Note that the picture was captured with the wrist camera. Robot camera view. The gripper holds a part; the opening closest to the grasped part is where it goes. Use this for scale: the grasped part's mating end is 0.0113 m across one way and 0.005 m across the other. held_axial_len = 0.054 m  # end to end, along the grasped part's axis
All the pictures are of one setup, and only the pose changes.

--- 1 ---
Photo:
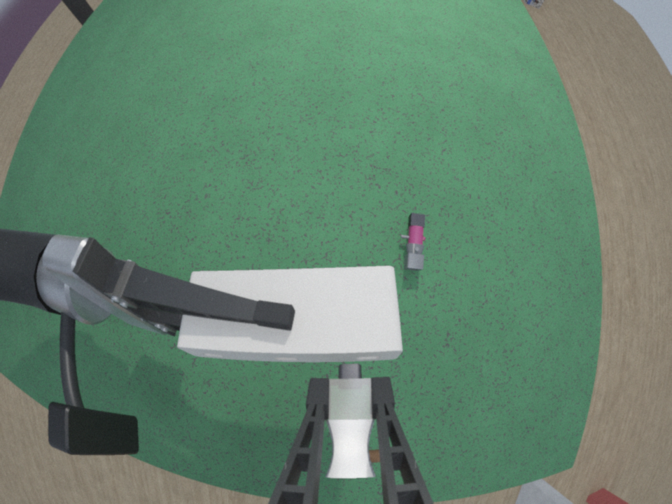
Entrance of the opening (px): [368, 357]
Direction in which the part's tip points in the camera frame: [0.01, -0.78, 0.63]

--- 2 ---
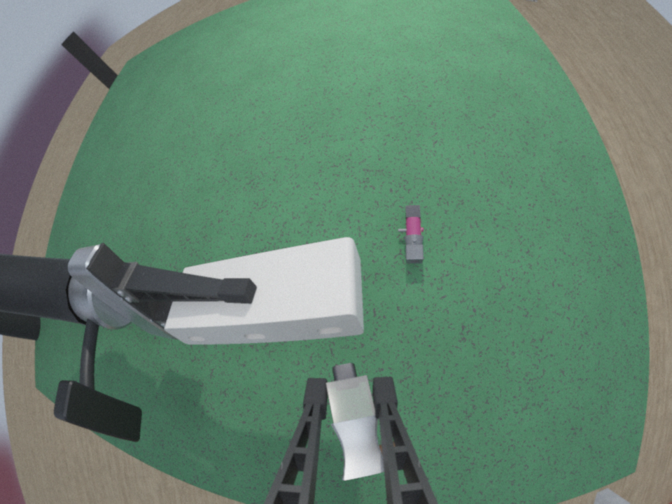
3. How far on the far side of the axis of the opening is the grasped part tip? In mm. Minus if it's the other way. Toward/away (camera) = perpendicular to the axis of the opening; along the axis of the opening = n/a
+4.5
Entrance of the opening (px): [329, 330]
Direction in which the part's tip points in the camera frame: [-0.18, -0.77, 0.61]
